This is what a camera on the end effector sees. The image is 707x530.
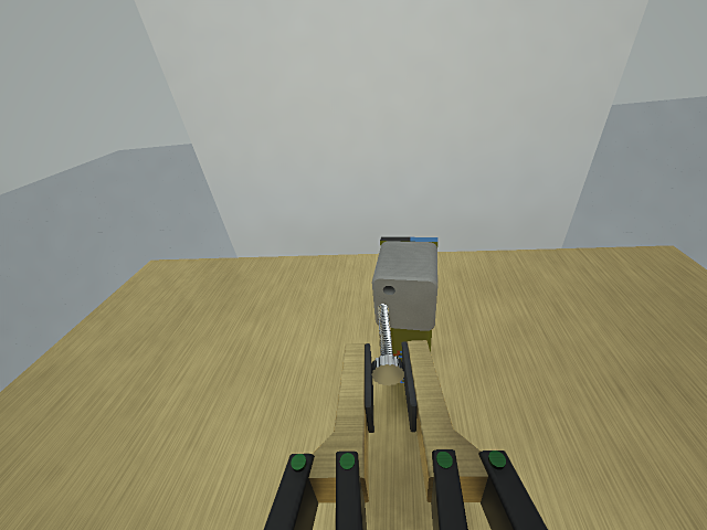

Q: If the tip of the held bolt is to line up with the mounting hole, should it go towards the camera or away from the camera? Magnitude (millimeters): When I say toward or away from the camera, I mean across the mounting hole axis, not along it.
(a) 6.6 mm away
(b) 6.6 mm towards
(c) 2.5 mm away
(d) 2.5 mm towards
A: b

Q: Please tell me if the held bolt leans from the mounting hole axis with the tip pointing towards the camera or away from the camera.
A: away

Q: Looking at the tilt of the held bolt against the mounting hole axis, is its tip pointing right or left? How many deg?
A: left, 10°

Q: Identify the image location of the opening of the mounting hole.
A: (389, 290)

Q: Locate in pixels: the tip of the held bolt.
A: (382, 307)

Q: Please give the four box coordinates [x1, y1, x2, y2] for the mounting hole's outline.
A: [383, 285, 395, 295]

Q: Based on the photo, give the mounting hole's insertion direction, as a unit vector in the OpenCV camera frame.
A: [0.21, -0.59, 0.78]

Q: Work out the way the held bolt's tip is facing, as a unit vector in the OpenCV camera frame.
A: [0.03, -0.54, 0.84]

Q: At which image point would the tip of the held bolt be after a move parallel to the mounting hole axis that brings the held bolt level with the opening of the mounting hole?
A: (384, 298)
